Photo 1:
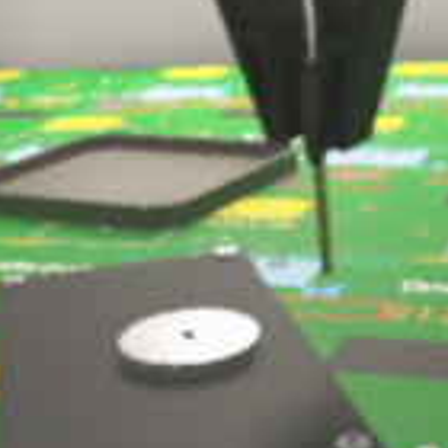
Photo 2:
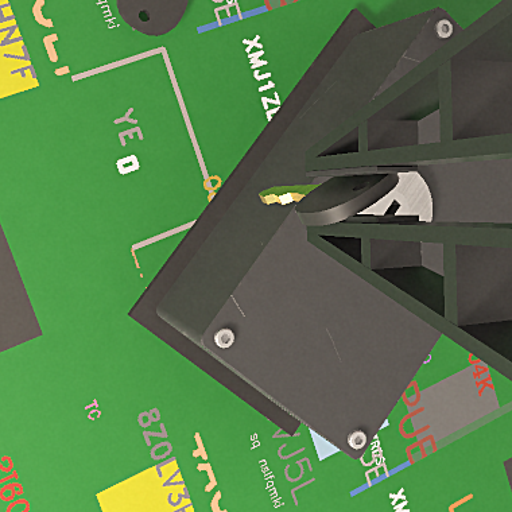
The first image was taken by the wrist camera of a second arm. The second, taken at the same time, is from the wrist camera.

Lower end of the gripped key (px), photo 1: [328, 274]
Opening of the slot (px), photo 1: [188, 335]
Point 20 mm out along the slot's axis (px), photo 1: [179, 243]
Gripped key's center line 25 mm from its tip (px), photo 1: [320, 171]
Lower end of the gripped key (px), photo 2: [262, 196]
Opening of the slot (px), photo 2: [391, 210]
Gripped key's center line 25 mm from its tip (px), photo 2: [311, 194]
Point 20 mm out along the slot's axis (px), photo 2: [433, 214]
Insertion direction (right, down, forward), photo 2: [-0.29, -0.04, 0.95]
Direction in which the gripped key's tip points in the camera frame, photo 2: [-0.38, 0.01, 0.93]
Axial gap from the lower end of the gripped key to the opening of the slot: 0.1 cm
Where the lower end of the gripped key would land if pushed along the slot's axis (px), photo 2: [260, 195]
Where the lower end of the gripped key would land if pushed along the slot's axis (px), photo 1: [328, 279]

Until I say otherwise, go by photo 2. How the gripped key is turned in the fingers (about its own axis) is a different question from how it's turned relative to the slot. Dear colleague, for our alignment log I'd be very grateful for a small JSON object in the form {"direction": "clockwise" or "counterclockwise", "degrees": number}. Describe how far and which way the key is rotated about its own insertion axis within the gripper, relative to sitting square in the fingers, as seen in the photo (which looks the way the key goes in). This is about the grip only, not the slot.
{"direction": "counterclockwise", "degrees": 29}

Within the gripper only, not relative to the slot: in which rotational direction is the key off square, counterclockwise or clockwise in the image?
Counterclockwise

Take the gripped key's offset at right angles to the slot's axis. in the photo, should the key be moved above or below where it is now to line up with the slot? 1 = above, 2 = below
2

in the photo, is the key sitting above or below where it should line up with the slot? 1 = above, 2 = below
1

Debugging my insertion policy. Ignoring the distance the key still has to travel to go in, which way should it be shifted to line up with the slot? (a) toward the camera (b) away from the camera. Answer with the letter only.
b

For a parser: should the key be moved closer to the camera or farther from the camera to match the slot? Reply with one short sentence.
It should be moved farther from the camera.

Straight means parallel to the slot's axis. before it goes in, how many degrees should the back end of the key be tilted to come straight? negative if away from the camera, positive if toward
+5°

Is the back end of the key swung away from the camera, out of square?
Yes

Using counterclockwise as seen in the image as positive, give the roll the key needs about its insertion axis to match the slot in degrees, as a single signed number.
22
